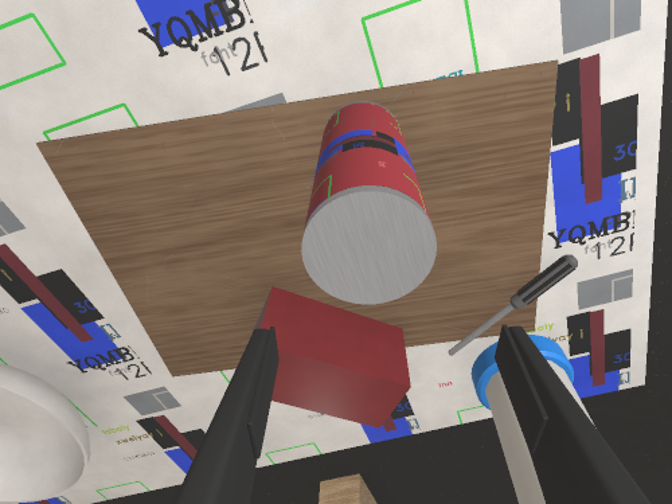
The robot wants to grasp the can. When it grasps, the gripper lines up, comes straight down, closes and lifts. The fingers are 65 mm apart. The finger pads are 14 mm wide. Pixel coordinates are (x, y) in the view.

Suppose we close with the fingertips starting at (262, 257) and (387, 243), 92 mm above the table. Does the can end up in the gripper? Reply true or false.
false
